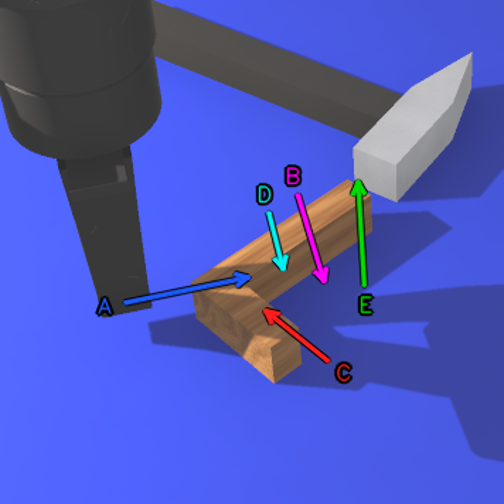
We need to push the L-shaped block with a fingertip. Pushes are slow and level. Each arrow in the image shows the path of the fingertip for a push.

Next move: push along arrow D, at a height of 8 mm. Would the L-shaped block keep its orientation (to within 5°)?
No
